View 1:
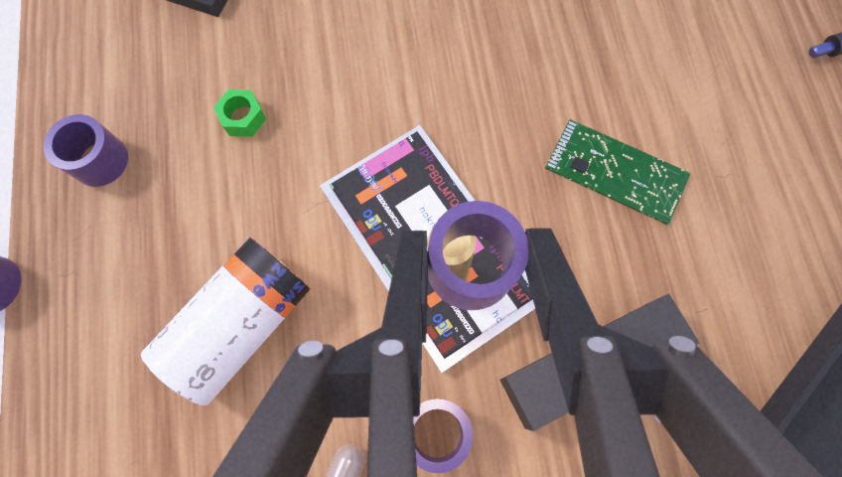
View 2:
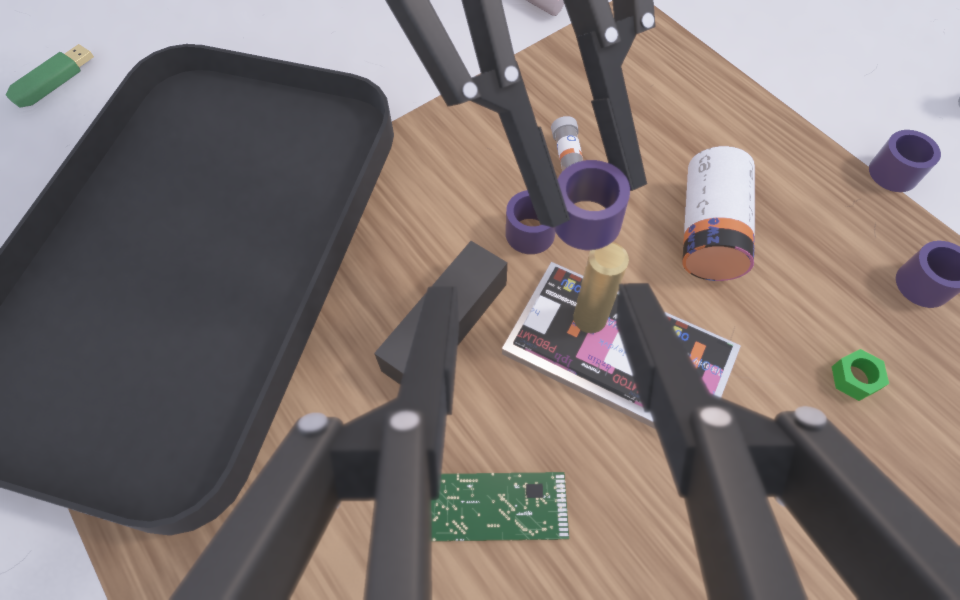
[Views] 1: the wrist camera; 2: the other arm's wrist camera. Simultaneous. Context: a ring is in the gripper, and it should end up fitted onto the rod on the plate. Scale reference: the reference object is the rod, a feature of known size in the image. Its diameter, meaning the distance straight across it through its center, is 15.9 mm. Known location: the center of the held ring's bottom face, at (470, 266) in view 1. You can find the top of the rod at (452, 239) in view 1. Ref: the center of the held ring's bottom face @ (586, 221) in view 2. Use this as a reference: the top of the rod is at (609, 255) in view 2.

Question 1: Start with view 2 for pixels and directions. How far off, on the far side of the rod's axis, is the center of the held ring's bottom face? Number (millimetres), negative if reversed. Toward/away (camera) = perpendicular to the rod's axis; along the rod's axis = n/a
4.7
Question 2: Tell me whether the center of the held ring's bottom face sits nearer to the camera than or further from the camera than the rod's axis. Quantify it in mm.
further, 4.7 mm
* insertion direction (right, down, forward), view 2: [0.01, 0.47, 0.88]
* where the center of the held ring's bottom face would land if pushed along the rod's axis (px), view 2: (582, 238)
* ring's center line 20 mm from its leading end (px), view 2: (592, 190)
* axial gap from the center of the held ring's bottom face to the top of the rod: 11.9 mm
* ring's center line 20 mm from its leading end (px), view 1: (478, 248)
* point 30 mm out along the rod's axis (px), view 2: (623, 210)
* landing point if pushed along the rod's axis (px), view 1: (468, 275)
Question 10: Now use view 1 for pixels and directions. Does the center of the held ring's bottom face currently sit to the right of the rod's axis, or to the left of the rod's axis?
right
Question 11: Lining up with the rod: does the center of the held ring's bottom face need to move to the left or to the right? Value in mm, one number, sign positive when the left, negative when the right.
5.0
